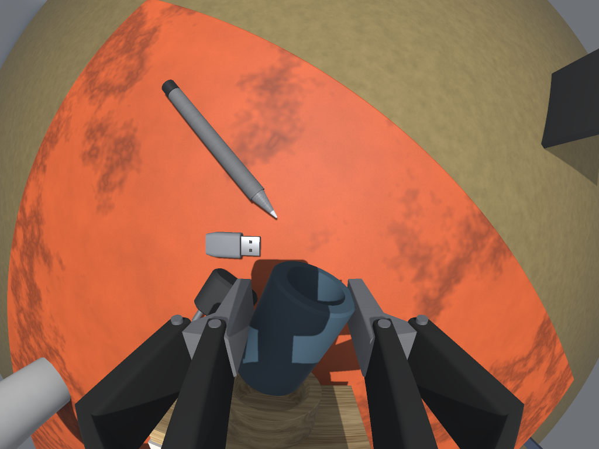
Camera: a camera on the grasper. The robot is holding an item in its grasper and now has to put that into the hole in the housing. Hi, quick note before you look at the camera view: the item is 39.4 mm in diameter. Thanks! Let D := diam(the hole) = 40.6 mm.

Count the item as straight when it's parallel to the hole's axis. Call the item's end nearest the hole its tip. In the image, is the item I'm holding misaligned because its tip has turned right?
No

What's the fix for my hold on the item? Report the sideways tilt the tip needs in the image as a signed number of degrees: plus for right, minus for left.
16°

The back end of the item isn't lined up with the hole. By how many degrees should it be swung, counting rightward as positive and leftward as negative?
-16°

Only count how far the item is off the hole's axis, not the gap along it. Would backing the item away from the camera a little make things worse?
Yes

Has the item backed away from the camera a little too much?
Yes

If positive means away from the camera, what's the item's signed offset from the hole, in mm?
+3.1 mm

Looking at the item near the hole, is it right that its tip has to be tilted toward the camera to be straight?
Yes

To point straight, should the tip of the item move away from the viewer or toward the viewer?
toward
